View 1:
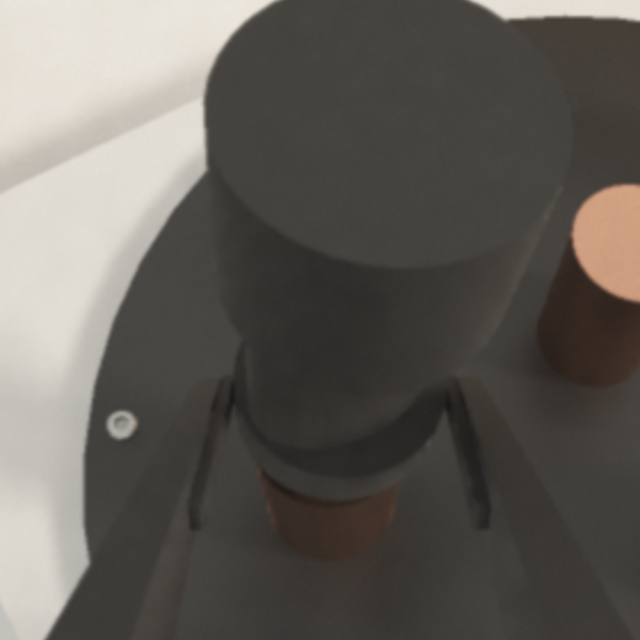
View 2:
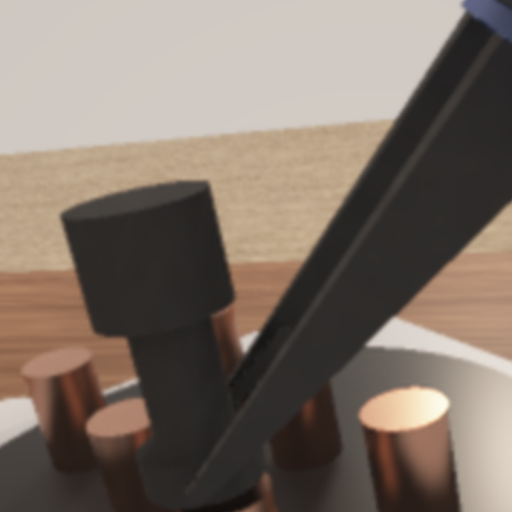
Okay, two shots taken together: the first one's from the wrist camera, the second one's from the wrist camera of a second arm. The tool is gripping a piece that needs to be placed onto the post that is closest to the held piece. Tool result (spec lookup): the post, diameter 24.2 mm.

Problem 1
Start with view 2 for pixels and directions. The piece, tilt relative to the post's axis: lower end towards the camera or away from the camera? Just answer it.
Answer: Towards
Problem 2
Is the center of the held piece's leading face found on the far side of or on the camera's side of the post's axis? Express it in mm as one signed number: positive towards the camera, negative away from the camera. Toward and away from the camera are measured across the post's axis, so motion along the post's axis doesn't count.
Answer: -1.8
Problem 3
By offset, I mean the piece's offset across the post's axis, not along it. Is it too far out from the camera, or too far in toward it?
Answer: Too far out from the camera, 1.8 mm.
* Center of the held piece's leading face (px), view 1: [336, 404]
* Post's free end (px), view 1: [329, 433]
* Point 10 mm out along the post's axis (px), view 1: [328, 410]
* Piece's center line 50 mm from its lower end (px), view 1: [368, 229]
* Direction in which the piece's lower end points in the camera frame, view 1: [-0.07, 0.61, 0.79]
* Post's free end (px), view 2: [223, 492]
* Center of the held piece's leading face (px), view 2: [207, 479]
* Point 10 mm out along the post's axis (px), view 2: [214, 457]
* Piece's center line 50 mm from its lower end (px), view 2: [158, 288]
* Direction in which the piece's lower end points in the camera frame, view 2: [0.17, 0.92, 0.36]
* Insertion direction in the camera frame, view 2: [0.16, 0.89, 0.43]
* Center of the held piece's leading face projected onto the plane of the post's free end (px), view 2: [210, 491]
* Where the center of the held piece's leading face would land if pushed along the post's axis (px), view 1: [336, 413]
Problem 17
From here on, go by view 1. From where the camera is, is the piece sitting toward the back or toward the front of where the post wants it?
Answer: back
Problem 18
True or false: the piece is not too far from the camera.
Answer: False
